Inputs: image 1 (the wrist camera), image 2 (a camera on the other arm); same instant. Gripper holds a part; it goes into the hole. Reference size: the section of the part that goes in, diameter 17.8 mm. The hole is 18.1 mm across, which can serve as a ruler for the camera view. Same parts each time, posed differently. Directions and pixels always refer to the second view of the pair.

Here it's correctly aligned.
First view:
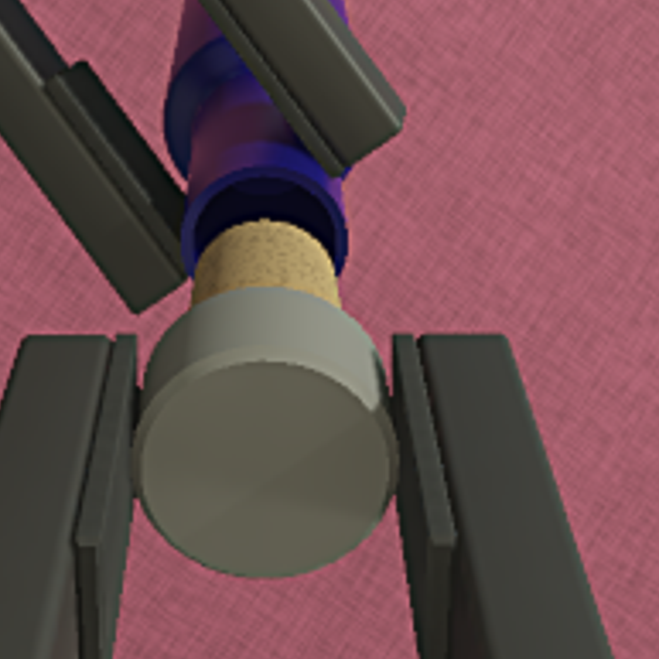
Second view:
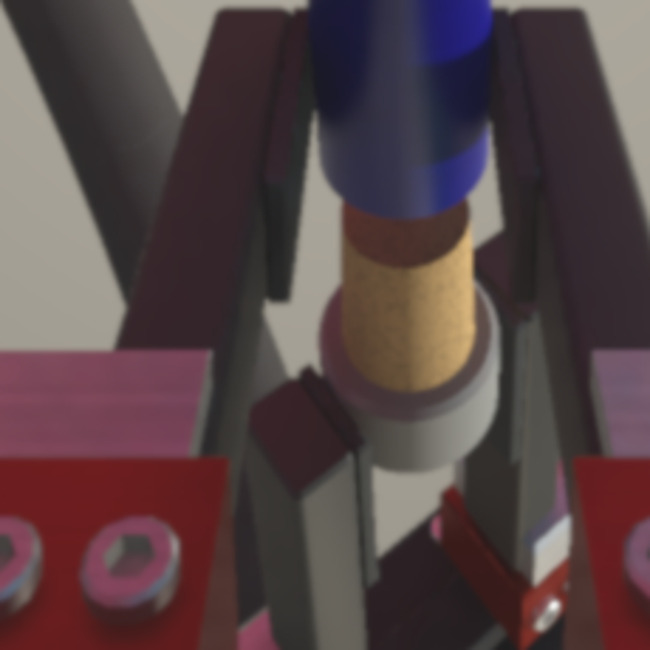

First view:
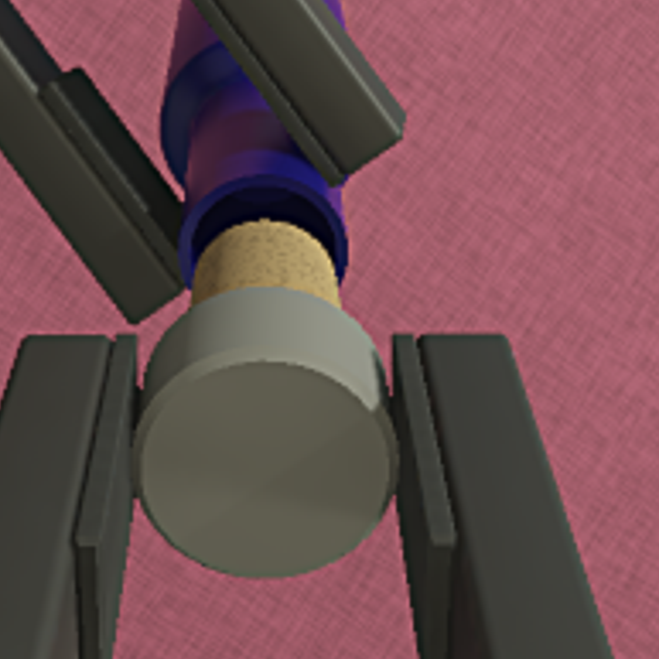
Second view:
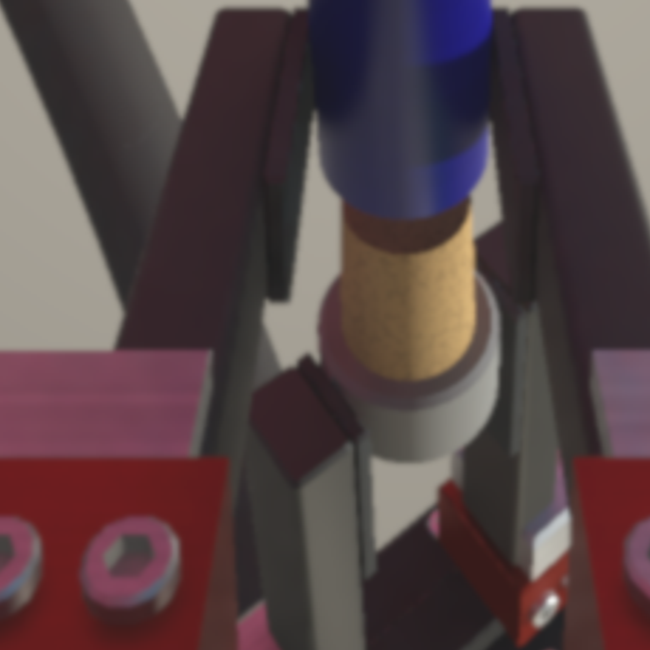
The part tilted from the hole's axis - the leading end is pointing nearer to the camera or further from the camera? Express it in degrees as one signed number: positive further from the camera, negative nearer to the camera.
0.2

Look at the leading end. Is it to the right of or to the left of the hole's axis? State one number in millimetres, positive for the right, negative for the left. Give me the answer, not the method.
0.1

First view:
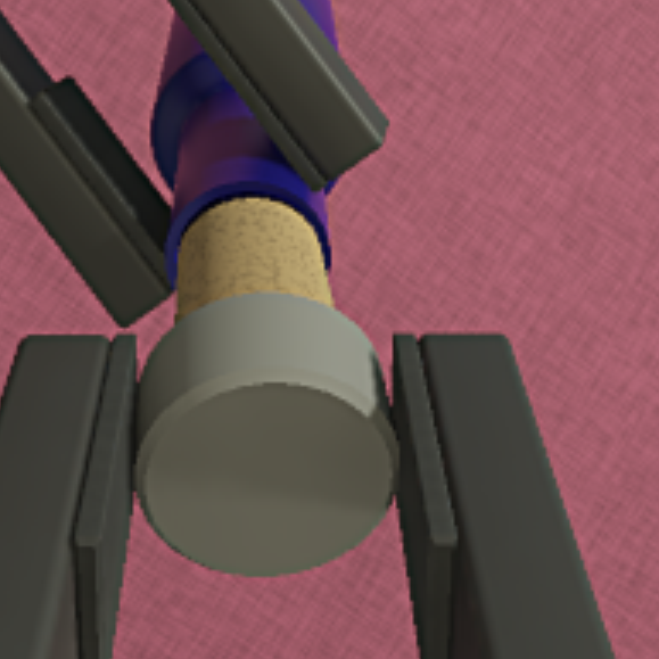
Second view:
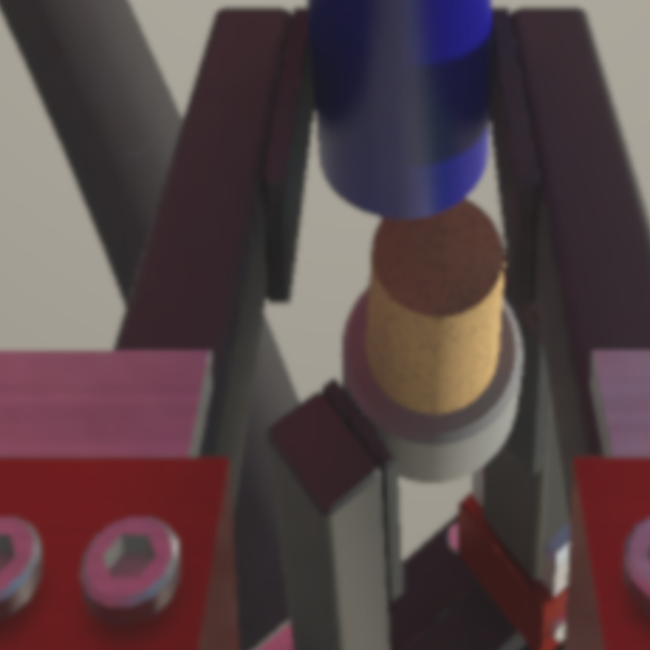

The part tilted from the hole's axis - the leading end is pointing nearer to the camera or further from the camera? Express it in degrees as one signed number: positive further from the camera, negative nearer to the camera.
-8.0

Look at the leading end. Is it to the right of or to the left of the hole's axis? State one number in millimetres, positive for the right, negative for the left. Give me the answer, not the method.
4.0

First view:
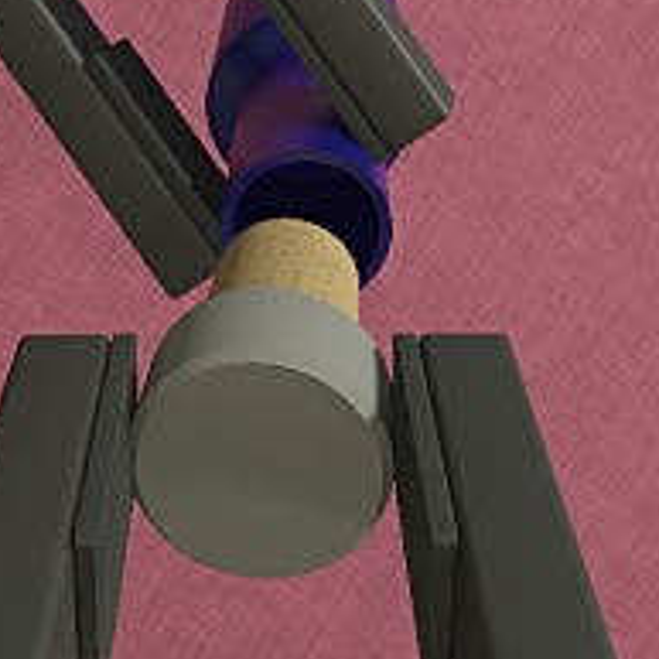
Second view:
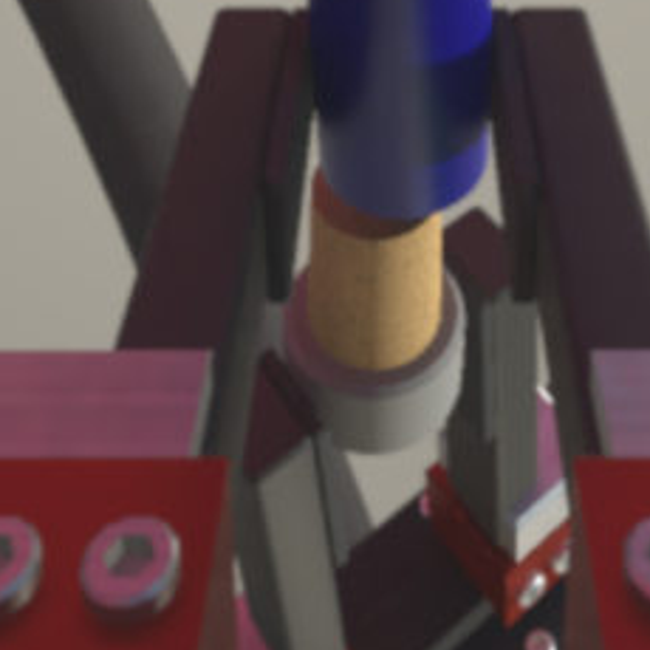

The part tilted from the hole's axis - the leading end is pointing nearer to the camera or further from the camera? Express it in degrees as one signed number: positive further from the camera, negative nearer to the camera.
1.3

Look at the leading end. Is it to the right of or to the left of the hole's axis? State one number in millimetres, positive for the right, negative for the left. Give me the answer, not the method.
-3.6
